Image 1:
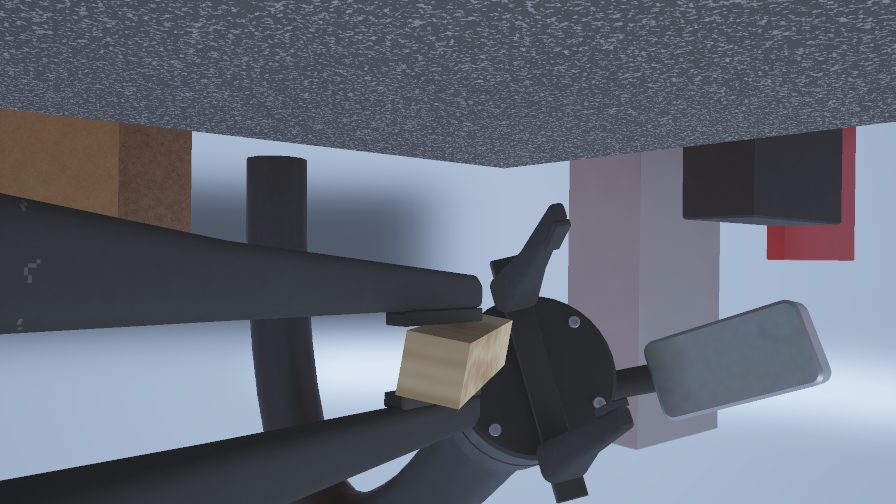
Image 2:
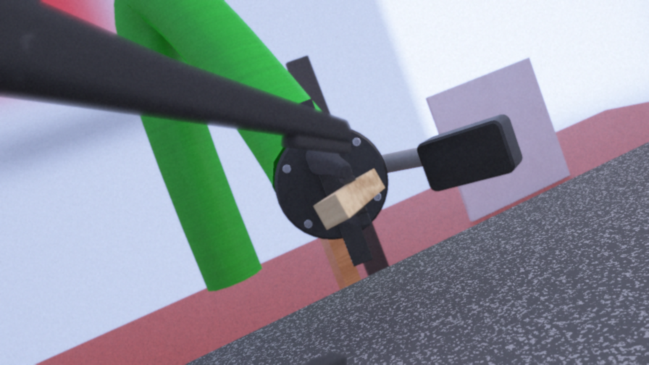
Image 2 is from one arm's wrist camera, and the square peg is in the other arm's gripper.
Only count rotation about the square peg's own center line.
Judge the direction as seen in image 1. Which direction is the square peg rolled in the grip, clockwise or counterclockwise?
clockwise

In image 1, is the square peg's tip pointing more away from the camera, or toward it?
away
